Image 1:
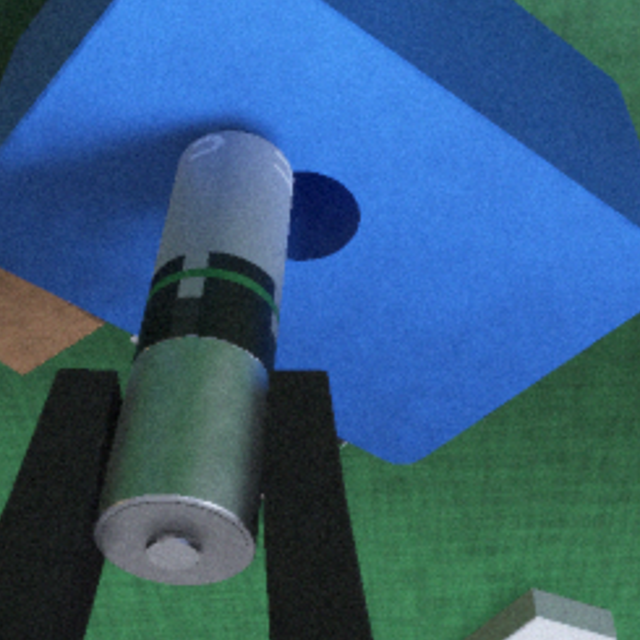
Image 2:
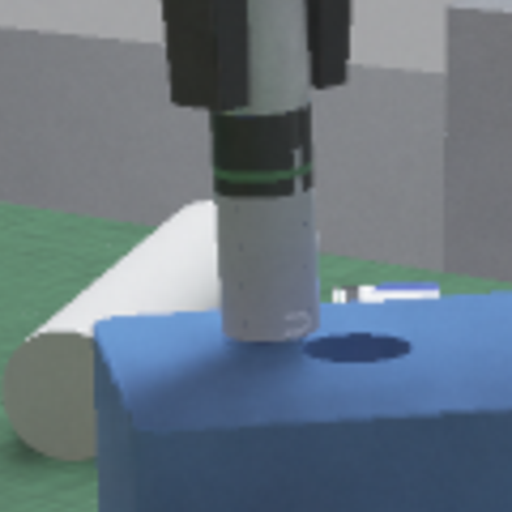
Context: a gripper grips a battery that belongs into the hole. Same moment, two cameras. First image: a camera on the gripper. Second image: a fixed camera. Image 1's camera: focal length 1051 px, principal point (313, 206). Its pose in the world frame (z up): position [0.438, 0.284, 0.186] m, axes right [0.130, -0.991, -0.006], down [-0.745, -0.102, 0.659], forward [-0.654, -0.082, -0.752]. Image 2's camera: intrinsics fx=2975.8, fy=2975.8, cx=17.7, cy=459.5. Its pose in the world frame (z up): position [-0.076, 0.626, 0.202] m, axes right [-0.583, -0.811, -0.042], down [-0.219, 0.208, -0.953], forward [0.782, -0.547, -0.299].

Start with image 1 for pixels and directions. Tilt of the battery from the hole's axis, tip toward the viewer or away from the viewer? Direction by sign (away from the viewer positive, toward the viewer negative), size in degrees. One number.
0
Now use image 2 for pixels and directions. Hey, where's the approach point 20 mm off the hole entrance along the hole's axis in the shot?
(356, 242)
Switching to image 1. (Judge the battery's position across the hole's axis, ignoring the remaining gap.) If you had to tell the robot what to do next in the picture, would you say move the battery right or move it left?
I'd say move it right.
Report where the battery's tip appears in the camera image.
(235, 175)
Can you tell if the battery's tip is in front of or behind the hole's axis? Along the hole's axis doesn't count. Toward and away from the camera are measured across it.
In front
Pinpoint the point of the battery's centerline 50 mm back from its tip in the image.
(192, 434)
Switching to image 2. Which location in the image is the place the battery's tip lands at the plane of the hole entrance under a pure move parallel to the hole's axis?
(271, 348)
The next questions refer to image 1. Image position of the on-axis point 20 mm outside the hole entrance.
(297, 304)
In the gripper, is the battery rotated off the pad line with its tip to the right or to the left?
Right
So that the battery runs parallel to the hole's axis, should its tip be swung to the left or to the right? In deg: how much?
Left, 3 deg
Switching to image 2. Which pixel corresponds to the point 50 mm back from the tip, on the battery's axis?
(257, 61)
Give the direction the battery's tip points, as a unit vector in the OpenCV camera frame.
[0.08, 0.94, 0.32]
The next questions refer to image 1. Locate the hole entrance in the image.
(299, 217)
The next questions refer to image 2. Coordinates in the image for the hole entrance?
(356, 348)
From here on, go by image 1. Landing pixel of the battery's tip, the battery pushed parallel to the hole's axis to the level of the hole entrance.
(237, 161)
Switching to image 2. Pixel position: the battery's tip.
(271, 329)
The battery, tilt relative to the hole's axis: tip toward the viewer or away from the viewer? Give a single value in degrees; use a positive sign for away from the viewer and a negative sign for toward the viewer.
2
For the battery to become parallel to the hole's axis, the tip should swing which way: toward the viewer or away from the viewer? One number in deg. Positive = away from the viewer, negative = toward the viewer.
-2
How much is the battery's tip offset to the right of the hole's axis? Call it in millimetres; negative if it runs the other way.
-15.7
